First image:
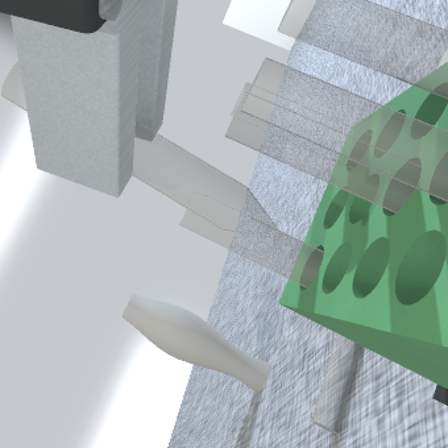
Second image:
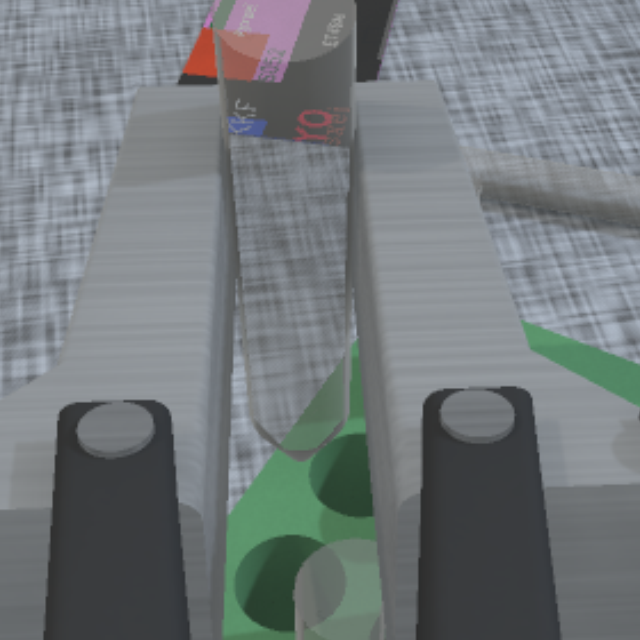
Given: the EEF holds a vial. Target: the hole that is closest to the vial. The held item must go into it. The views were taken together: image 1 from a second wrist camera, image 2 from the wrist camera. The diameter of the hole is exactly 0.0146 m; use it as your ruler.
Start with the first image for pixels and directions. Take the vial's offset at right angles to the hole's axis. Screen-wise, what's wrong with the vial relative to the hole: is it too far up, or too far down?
It's too far down on the screen.

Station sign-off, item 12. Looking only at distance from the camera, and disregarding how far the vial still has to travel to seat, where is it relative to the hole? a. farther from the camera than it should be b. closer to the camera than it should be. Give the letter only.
a

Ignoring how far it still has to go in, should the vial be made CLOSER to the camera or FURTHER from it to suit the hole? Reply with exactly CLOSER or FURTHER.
CLOSER

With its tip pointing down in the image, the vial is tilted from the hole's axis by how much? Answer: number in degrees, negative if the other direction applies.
6

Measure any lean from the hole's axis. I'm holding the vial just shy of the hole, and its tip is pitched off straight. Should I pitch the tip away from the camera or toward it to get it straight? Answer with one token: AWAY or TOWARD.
TOWARD

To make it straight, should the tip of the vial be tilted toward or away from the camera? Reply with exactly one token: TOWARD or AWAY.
TOWARD
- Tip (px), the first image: (273, 231)
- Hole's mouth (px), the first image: (370, 267)
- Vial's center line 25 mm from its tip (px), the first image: (181, 176)
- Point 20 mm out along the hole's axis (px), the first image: (282, 225)
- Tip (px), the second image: (301, 451)
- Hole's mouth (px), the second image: (290, 581)
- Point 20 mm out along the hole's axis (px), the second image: (286, 488)
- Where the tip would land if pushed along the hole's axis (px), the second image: (303, 546)
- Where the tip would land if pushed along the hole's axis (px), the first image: (358, 272)

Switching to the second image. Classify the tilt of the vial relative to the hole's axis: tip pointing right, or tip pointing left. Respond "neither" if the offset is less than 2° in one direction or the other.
neither
